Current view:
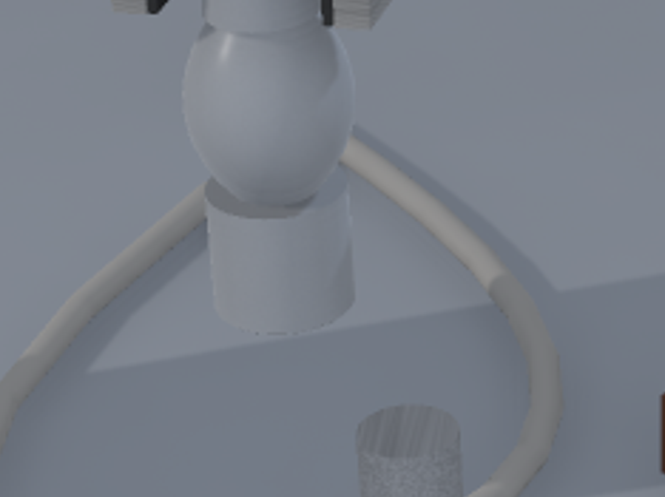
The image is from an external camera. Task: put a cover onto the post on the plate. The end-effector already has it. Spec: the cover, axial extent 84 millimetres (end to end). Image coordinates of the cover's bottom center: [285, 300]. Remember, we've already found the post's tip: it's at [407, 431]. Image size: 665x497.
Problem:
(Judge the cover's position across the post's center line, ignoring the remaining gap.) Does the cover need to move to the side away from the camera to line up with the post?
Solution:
No
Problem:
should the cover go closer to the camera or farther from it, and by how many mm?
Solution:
closer to the camera, 16.3 mm
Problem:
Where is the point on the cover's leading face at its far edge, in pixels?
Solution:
[283, 266]
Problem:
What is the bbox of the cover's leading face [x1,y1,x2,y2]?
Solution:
[215, 266, 355, 335]
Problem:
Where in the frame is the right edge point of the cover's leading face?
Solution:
[355, 295]
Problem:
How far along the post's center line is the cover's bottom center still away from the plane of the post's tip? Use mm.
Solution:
17.7 mm
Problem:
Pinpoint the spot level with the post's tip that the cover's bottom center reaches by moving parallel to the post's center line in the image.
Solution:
[292, 389]
